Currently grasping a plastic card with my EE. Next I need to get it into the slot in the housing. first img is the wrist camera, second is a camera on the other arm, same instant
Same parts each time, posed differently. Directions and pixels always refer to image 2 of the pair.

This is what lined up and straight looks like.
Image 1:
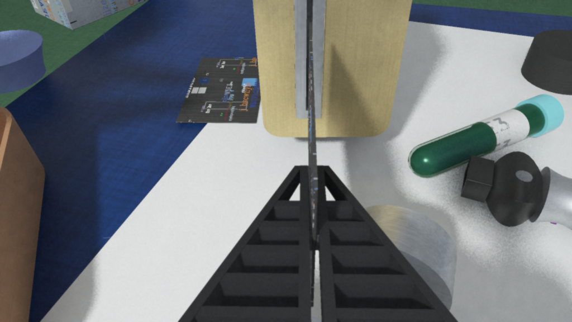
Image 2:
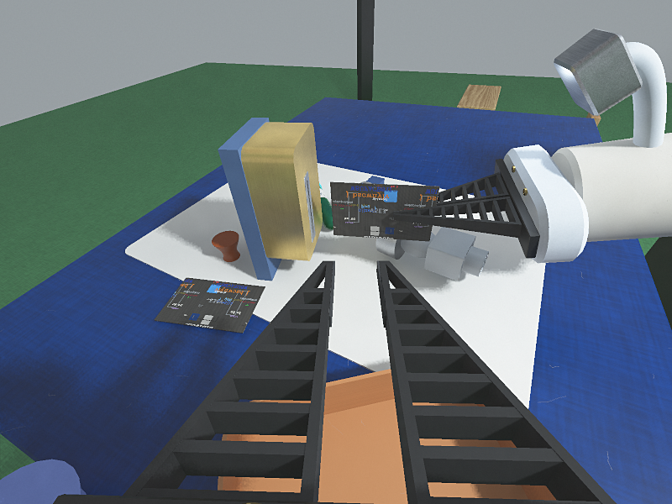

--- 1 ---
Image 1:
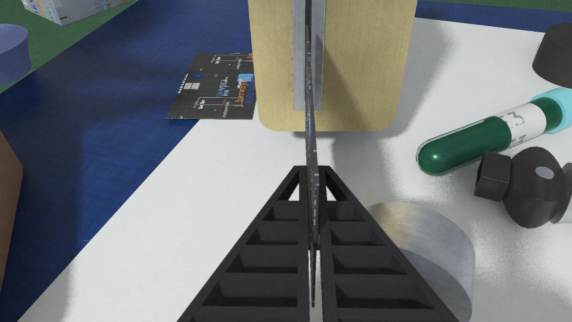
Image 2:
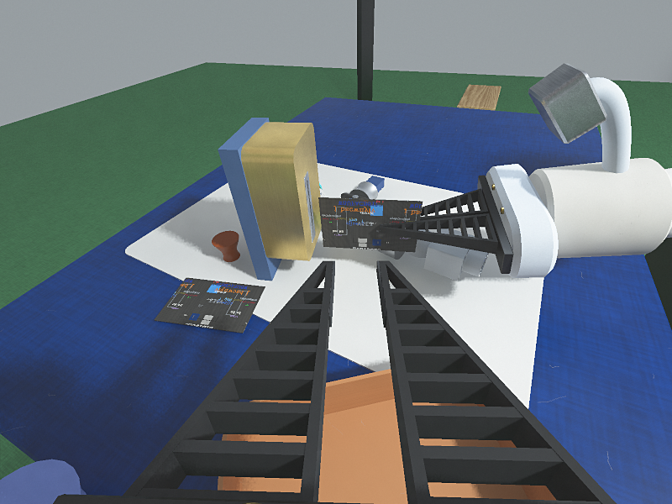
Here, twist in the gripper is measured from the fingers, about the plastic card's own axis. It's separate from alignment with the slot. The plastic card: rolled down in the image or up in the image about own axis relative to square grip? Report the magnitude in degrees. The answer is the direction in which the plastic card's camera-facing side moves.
0 degrees
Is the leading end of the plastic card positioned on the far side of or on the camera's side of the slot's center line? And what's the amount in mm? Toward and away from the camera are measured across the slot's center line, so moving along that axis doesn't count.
7.8 mm to the far side
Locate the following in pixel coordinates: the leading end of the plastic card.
(321, 223)

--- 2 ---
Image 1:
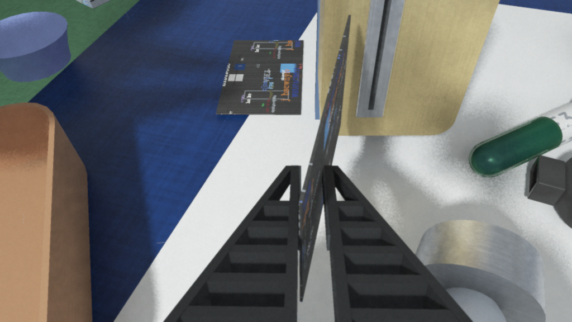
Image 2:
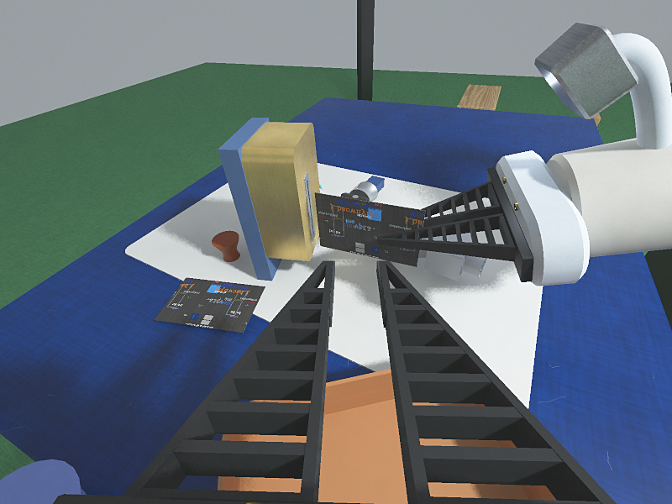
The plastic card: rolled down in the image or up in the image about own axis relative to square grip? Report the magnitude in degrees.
0 degrees
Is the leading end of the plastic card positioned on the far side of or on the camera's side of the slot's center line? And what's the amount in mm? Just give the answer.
11.5 mm to the camera's side
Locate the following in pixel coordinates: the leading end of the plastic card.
(317, 220)
